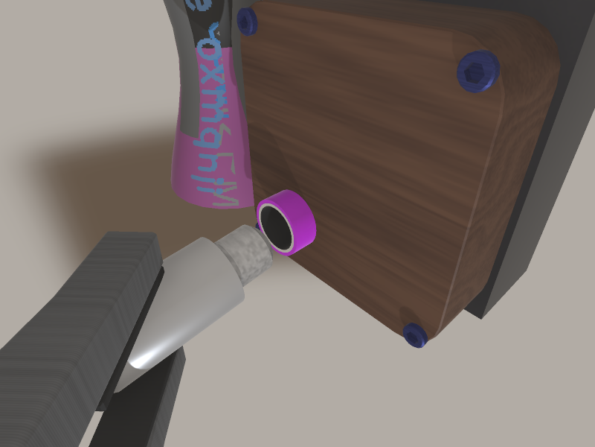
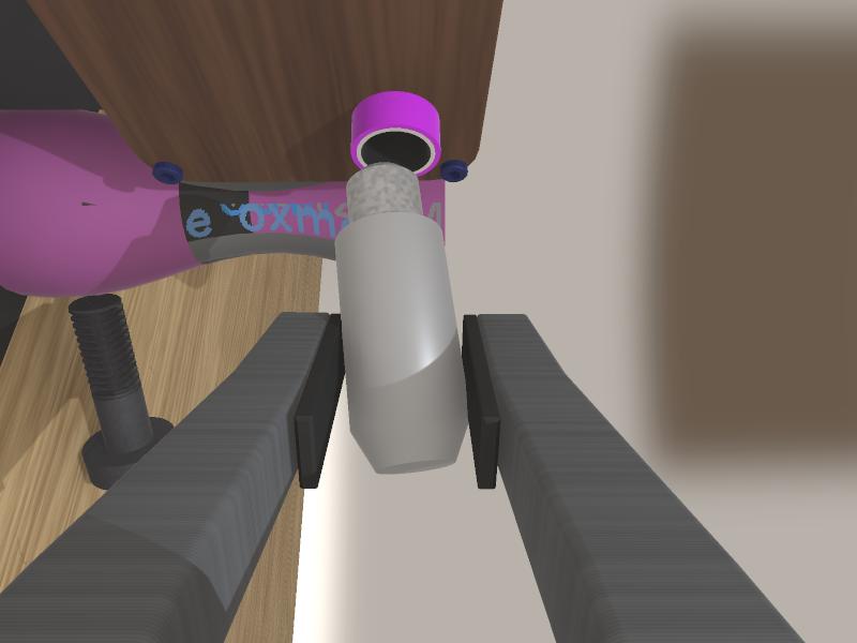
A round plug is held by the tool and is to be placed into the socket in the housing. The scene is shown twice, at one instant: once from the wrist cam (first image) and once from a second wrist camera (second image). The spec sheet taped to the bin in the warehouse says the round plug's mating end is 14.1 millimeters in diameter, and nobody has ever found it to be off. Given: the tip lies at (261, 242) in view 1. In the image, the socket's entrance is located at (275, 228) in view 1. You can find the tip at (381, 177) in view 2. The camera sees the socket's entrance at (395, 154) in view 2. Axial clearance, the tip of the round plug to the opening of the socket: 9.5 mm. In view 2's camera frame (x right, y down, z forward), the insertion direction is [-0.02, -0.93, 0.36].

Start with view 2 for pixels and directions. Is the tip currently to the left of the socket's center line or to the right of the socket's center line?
left
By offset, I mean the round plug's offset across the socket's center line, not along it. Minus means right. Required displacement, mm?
-2.9 mm
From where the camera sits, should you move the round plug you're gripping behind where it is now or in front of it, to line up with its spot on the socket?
Behind
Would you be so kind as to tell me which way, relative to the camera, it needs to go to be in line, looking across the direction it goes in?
Away from the camera
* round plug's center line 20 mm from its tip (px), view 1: (201, 282)
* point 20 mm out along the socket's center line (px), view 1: (220, 257)
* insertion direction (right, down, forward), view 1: [0.73, -0.40, 0.55]
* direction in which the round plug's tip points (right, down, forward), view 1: [0.73, -0.49, 0.48]
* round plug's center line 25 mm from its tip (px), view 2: (395, 294)
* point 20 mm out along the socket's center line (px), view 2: (396, 238)
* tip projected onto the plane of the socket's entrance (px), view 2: (381, 137)
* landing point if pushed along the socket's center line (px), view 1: (287, 228)
